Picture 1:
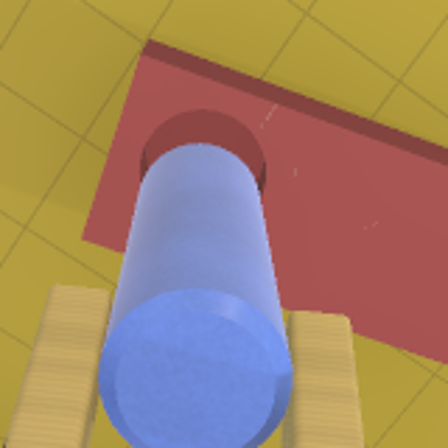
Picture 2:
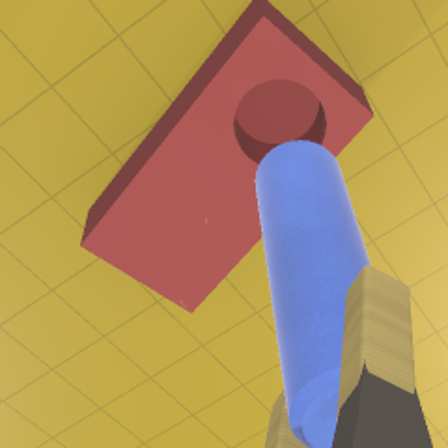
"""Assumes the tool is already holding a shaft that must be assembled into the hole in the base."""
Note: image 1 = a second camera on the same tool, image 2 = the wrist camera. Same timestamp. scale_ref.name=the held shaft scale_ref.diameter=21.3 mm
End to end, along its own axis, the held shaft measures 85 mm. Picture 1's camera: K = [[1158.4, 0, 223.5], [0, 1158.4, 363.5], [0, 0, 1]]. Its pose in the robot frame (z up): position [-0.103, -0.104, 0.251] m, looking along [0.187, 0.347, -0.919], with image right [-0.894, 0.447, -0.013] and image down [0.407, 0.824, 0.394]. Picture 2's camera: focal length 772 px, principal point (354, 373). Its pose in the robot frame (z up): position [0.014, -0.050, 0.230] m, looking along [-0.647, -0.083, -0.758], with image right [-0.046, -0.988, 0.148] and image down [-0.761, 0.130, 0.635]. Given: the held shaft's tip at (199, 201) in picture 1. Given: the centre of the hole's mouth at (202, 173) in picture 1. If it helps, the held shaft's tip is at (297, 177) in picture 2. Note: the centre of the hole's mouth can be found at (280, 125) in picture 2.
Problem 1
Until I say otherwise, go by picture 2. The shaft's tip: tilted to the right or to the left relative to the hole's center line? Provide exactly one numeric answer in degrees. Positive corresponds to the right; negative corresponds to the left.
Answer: -0.6
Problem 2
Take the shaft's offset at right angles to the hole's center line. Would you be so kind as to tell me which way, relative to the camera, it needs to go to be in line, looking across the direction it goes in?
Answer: Toward the camera
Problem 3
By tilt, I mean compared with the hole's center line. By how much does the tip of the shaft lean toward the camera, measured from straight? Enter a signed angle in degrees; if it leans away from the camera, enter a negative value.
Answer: 2.3°
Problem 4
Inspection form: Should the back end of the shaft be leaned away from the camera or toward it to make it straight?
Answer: The back end should be leaned 2.3° toward the camera.
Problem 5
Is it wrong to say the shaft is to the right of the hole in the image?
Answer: No
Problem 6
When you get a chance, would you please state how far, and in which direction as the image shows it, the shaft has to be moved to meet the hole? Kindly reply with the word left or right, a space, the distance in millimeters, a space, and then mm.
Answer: left 1.8 mm
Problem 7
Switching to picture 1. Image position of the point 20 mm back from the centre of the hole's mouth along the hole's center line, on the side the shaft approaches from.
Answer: (199, 199)
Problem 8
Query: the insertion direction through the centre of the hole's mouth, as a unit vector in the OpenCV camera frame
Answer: [0.01, -0.39, 0.92]
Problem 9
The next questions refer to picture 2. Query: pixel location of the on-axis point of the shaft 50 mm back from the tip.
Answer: (325, 296)
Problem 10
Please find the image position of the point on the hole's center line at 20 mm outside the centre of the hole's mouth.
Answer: (286, 156)
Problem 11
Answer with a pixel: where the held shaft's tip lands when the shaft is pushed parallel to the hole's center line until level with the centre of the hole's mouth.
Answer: (287, 129)
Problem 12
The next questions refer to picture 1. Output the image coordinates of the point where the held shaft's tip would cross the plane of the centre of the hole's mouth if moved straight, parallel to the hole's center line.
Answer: (203, 162)
